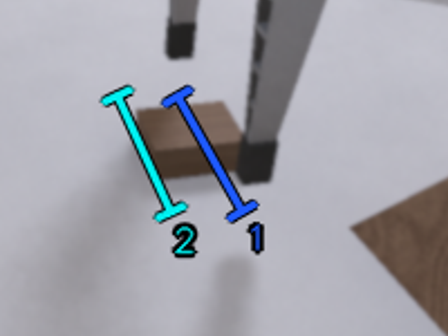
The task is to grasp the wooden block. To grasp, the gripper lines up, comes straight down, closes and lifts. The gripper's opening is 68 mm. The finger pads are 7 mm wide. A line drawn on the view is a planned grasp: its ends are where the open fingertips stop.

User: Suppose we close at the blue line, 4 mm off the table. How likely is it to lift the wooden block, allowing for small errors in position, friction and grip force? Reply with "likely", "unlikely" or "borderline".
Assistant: likely
